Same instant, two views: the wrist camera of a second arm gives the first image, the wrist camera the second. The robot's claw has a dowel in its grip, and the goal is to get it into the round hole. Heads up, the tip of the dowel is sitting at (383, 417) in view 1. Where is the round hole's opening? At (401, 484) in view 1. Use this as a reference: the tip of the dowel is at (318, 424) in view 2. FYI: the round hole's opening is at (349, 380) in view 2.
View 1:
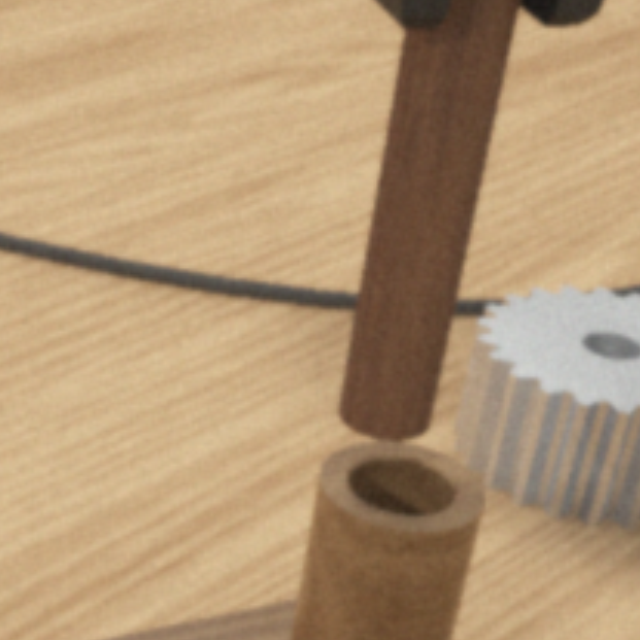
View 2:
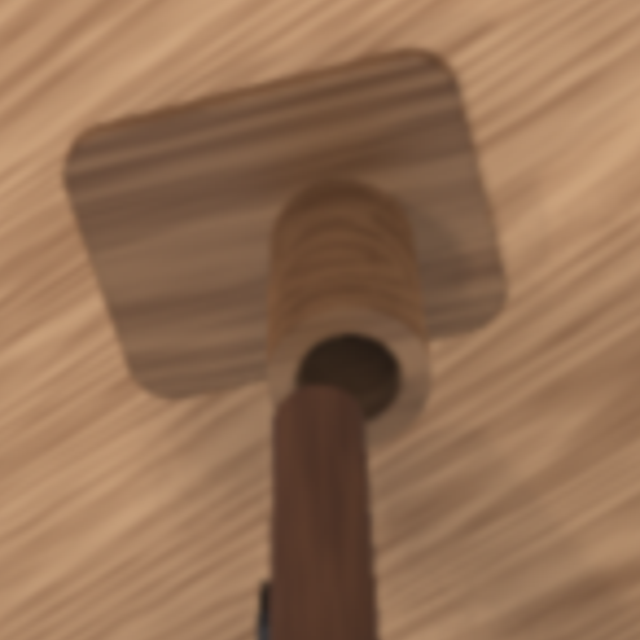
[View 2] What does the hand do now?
Move the dowel 3.2 mm right. Then slide it straight in.
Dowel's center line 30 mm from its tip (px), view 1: (442, 116)
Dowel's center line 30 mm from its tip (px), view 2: (324, 624)
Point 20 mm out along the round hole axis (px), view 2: (356, 497)
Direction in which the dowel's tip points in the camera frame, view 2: [-0.02, -0.41, 0.91]
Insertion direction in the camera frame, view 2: [-0.02, -0.41, 0.91]
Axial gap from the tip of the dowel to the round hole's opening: 7.9 mm
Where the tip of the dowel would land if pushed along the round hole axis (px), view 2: (317, 381)
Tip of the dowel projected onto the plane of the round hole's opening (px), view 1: (370, 485)
